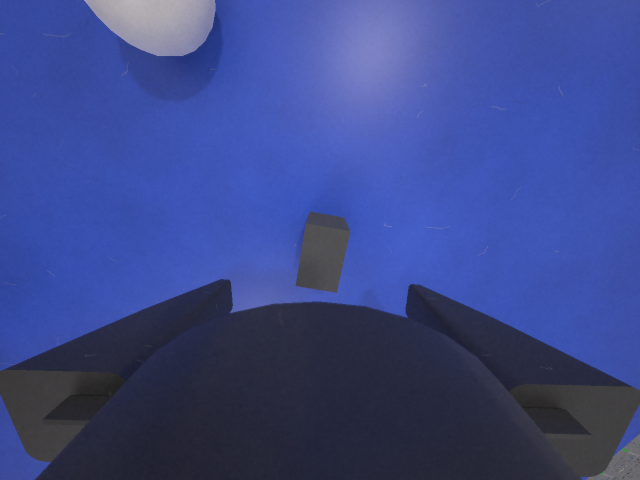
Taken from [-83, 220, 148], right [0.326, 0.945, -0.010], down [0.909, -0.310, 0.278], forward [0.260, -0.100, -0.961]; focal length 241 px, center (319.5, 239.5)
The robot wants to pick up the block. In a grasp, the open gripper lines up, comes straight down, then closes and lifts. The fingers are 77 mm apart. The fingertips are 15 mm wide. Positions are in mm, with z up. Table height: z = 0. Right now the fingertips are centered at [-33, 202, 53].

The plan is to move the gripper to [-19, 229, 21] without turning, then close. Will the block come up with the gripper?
No.

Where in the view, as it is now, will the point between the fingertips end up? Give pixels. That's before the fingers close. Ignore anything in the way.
[373, 274]
